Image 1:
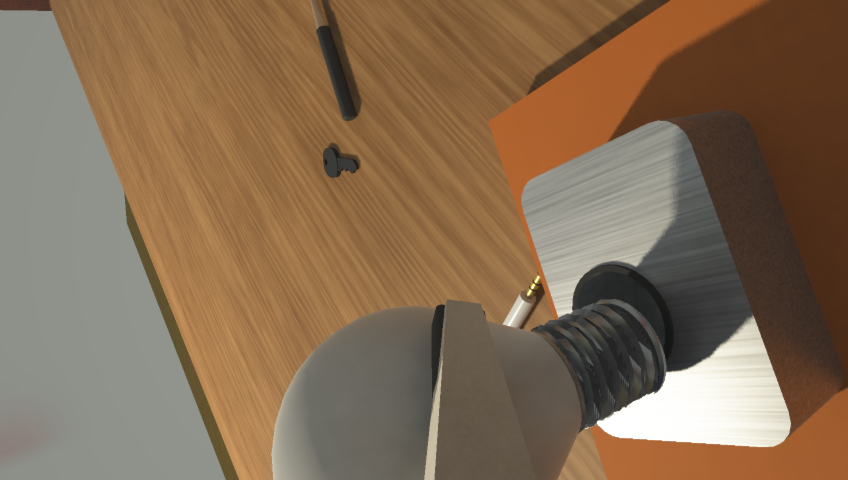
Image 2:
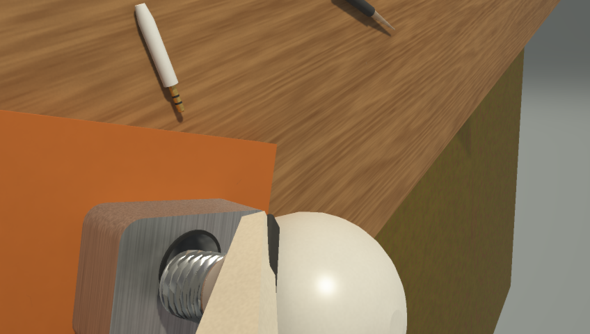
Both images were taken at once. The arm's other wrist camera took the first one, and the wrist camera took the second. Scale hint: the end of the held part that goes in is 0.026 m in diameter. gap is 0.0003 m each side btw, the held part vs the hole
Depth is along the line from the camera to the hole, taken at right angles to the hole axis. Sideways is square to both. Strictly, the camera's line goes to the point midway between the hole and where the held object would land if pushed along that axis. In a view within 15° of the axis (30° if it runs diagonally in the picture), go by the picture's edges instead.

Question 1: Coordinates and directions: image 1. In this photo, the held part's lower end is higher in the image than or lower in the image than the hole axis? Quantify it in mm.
Lower, 6.5 mm
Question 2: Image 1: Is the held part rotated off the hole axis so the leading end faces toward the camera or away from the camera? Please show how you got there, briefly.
If it were straight, the held part would be seen about 42° from end-on
It's seen about 53° from end-on
Its back end leans 53 - 42 = 11° away from the camera, so its leading end points toward the camera
Answer: Toward
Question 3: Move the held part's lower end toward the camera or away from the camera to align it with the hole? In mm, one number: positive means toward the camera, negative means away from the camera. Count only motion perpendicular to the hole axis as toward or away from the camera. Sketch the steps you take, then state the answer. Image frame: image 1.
Image 1: leading end at [627, 346], hole at [617, 321]
Image 2: leading end at [187, 282], hole at [192, 266]
Let g be the gap along the axis, d the offset away from image 1's camera, and s the offset downward in image 1
s ≈ 6.5 mm
In image 1 it looks 0.8 mm out along the axis: 0.66 g + 0.75 d - 0.02 s = 0.8
In image 2 it looks 1.0 mm out along the axis: 0.68 g - 0.5 d - 0.53 s = 1.0
Solving: g = 4.5 mm, d = -2.7 mm
Answer: -2.7
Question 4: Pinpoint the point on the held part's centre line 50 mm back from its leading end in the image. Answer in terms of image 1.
[452, 426]
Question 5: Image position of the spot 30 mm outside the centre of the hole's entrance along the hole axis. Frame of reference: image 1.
[537, 359]
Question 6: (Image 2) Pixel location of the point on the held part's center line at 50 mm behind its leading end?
[284, 303]
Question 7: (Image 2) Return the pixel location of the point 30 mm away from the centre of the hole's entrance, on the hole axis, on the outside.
[244, 290]
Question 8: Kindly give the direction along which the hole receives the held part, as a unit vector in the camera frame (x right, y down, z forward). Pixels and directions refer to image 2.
[-0.78, -0.14, 0.61]
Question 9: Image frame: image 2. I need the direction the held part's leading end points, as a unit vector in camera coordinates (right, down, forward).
[-0.78, 0.06, 0.62]
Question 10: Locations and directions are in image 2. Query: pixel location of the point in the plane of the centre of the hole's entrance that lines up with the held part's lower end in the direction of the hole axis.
[180, 279]
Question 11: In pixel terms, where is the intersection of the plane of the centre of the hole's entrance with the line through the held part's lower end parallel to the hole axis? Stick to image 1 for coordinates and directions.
[638, 340]
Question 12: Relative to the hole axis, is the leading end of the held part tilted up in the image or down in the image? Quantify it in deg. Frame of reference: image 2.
Down, 9°
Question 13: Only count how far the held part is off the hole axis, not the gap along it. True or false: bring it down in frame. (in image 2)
False
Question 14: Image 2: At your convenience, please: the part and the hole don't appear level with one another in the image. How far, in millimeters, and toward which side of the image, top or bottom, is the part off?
Toward the bottom, 6.5 mm
